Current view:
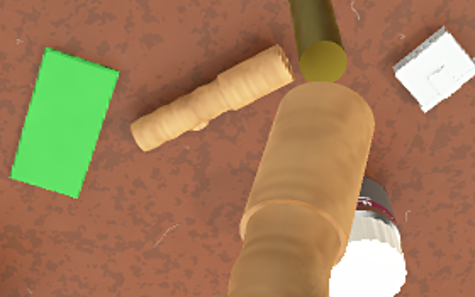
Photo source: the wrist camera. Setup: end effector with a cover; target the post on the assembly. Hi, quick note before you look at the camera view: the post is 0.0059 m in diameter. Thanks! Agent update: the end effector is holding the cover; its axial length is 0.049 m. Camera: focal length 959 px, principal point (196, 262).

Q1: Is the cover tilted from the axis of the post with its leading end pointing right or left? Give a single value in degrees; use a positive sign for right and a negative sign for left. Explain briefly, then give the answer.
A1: Leading end at (326, 118)
20 mm back along its center line: (290, 244)
If it were straight, that would be at (344, 210)
The difference has a component of 61.0 px left
At about 10.05 px/mm, that's 61.0 / 10.05 = 6.1 mm
Its back end leans asin(6.1 / 20) = 18° that way, so its leading end points right
Answer: 18

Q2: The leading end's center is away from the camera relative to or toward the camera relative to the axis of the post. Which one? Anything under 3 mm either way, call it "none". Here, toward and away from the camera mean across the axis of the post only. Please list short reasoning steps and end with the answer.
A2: Leading end at (326, 118), post at (323, 63)
Gap along the axis ≈ 12.0 mm
Pushed straight on, it lands at (317, 75)
Its miss has a component of 10.7 px away from the camera
Scale that way ≈ 7.39 px/mm
Offset = 10.7 / 7.39 = 1.4 mm
Answer: none

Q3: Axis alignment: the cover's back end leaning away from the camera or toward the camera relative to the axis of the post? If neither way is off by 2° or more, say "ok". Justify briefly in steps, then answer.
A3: Leading end at (326, 118)
20 mm back along its center line: (290, 244)
If it were straight, that would be at (344, 210)
The difference has a component of 29.3 px away from the camera
At about 8.34 px/mm, that's 29.3 / 8.34 = 3.5 mm
Its back end leans asin(3.5 / 20) = 10° that way, so its leading end points toward the camera
Answer: away

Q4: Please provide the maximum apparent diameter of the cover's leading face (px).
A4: 98 px

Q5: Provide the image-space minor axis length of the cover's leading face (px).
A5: 74 px

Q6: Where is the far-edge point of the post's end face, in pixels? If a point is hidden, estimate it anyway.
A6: (327, 84)

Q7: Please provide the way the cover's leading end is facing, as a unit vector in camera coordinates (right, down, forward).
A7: [0.26, -0.74, 0.62]
